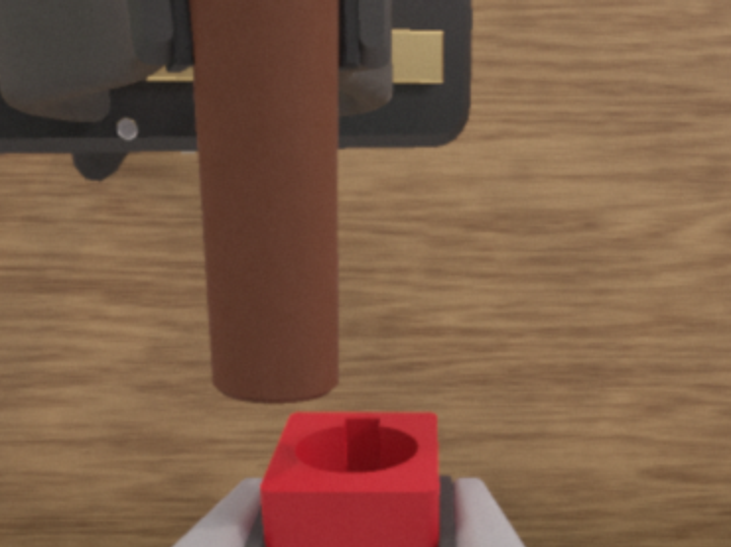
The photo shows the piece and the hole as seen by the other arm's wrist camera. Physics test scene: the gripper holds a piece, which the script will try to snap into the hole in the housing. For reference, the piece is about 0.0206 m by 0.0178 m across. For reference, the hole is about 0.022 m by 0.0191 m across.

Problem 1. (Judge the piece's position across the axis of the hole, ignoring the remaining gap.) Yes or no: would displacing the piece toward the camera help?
No
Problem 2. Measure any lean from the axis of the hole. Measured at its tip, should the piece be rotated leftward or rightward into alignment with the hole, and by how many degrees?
Rightward, 3°
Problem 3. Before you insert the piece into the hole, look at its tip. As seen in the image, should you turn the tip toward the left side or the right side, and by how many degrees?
The right side, 3 degrees
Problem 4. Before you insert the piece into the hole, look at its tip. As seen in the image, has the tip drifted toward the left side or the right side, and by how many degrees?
The left side, 3 degrees
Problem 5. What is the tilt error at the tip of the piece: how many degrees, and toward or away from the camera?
3° toward the camera
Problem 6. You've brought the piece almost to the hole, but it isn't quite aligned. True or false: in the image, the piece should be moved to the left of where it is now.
False
